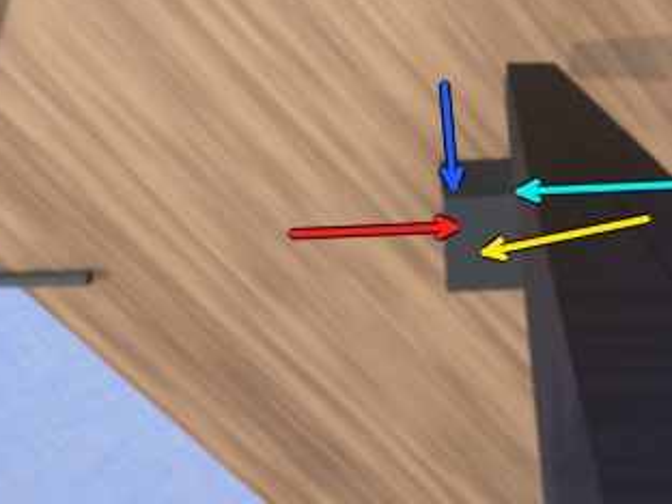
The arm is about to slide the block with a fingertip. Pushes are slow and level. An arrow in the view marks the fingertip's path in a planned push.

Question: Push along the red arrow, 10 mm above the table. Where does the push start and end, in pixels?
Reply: From (292, 234) to (455, 226)

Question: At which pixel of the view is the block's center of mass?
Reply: (489, 222)

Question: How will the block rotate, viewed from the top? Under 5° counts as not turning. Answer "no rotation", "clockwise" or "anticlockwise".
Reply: no rotation
